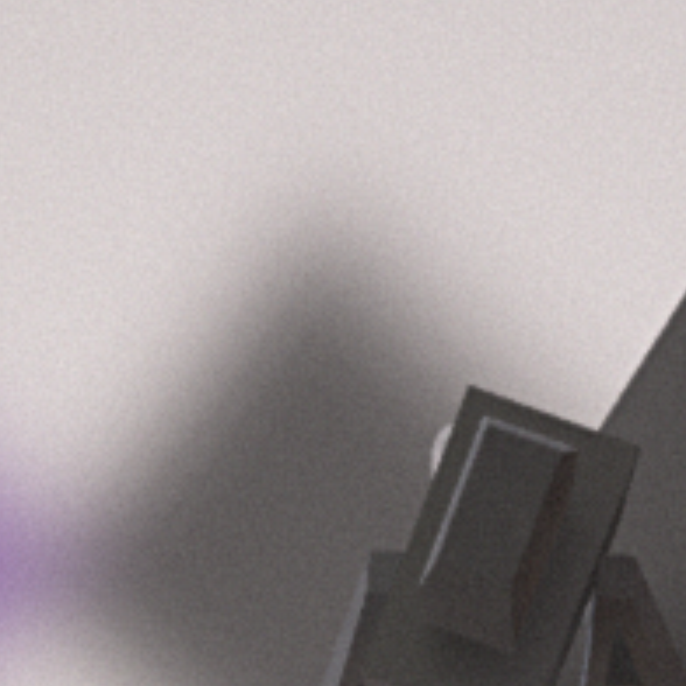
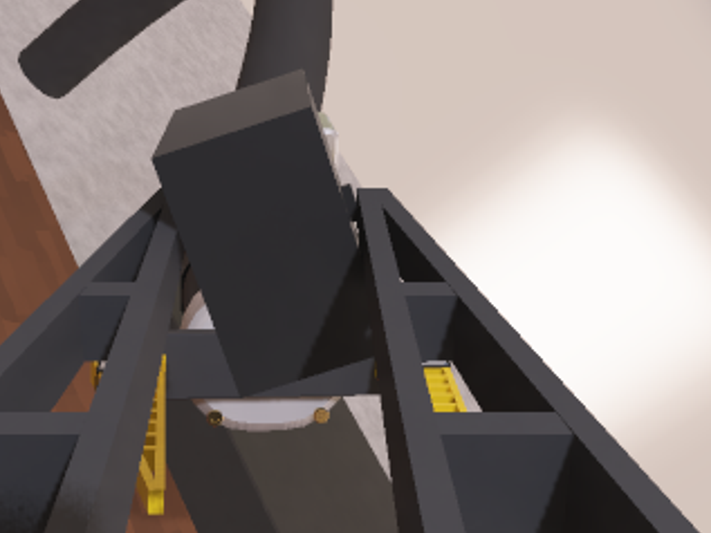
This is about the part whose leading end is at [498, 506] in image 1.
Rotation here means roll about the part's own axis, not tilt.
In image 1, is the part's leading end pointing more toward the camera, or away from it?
Toward
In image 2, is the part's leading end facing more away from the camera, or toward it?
Away
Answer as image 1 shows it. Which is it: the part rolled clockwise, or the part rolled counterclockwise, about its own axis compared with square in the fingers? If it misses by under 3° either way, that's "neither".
Clockwise
